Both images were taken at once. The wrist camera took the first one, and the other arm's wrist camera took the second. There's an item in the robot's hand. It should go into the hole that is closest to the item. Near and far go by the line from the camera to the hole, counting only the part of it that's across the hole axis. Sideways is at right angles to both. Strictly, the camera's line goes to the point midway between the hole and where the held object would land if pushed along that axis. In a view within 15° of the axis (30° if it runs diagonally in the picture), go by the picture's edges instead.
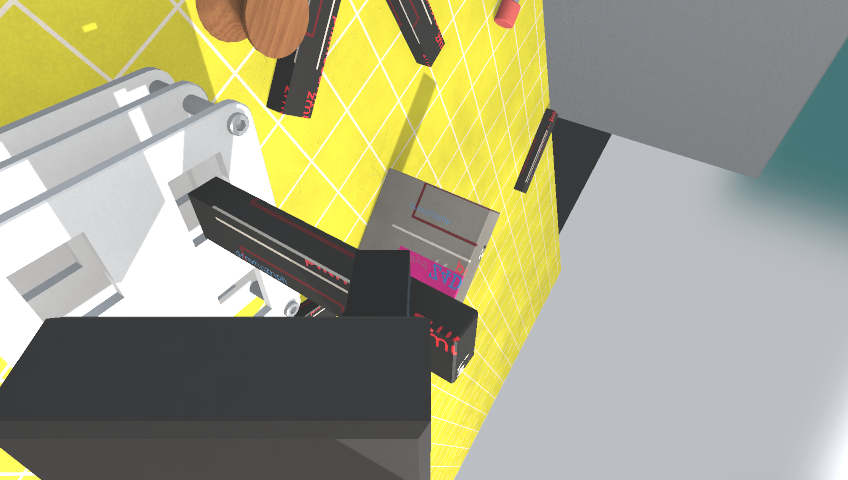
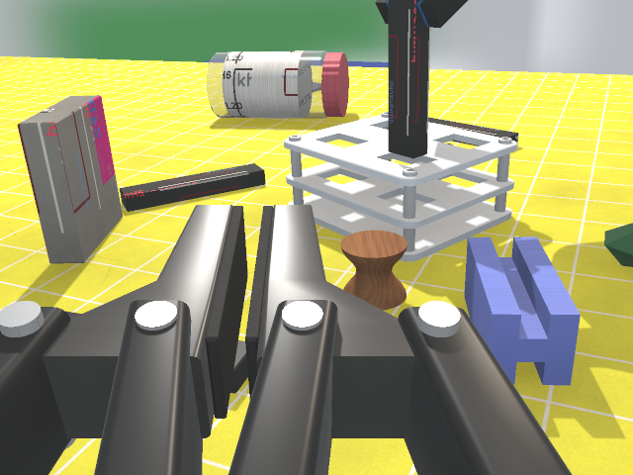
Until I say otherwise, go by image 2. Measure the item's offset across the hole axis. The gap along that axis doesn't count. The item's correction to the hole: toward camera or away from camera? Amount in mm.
Toward camera, 1.1 mm.
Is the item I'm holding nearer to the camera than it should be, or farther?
It's farther than it should be.
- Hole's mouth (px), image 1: (207, 200)
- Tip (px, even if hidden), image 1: (209, 206)
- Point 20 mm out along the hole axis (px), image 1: (262, 230)
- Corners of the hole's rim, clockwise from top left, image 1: (167, 182), (220, 151), (241, 215), (195, 247)
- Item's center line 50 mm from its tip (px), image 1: (362, 291)
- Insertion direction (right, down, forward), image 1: [-0.83, -0.38, 0.41]
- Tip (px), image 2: (407, 153)
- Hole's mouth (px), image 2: (406, 158)
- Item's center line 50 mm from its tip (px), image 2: (409, 29)
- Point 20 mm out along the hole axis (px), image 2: (407, 111)
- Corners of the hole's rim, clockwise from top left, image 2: (375, 157), (400, 149), (438, 159), (412, 168)
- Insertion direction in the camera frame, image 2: [0.04, 0.91, 0.41]
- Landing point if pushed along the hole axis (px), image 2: (407, 157)
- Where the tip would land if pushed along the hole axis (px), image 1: (204, 204)
